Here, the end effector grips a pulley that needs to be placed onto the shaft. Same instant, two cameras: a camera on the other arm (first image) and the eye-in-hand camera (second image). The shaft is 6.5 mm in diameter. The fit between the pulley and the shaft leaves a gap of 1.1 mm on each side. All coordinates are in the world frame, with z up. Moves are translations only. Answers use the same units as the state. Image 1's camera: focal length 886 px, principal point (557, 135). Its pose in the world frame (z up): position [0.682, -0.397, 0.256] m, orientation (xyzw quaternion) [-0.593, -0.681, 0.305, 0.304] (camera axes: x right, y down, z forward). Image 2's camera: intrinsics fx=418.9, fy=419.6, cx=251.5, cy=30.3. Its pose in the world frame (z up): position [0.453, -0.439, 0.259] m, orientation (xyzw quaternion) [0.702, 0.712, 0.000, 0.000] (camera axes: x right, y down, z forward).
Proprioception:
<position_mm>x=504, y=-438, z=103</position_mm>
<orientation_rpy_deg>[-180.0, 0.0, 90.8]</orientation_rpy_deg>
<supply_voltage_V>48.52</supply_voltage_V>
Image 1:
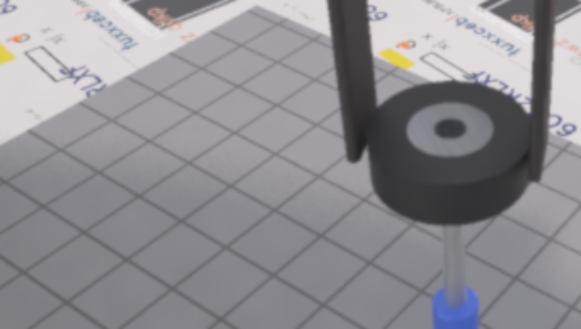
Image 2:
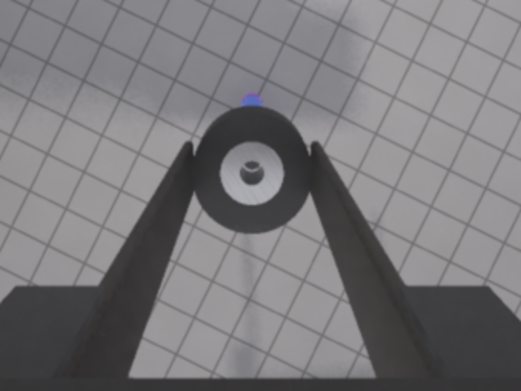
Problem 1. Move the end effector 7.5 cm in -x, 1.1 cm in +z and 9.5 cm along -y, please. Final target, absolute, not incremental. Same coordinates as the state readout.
x=429, y=-533, z=114
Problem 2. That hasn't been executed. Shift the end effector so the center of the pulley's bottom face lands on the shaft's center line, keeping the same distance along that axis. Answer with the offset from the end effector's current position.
x=1, y=0, z=0
